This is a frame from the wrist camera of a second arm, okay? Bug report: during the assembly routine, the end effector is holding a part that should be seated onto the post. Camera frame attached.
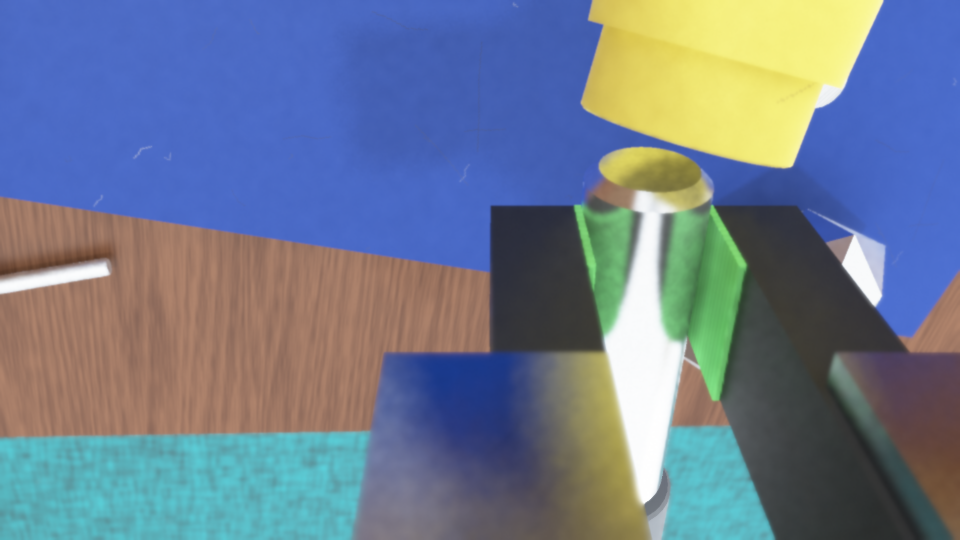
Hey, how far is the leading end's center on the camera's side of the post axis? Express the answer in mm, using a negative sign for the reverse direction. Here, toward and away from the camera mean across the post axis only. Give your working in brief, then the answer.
Leading end at [683, 133], post at [649, 168]
Gap along the axis ≈ 5.2 mm
Pushed straight on, it lands at [678, 167]
Its miss has a component of 4.2 px away from the camera
Scale that way ≈ 3.08 px/mm
Offset = 4.2 / 3.08 = 1.4 mm
Answer: -1.4
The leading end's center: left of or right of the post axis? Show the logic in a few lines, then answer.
Leading end at [683, 133], post at [649, 168]
Gap along the axis ≈ 5.2 mm
Pushed straight on, it lands at [678, 167]
Its miss has a component of 28.7 px right
Scale that way ≈ 7.21 px/mm
Offset = 28.7 / 7.21 = 4.0 mm
Answer: right
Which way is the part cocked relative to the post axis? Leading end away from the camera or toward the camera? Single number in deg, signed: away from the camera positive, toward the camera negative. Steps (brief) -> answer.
If it were straight, the part would be seen about 67° from end-on
It's seen about 84° from end-on
Its tail end leans 84 - 67 = 17° away from the camera, so its leading end points toward the camera
Answer: -17
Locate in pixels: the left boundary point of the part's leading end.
[581, 104]
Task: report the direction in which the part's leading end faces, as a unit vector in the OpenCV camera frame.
[-0.25, 0.92, 0.32]
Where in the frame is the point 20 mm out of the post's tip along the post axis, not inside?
[668, 27]
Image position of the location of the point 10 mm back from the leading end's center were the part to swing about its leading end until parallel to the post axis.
[694, 63]
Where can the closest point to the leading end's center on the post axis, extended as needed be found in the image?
[654, 134]
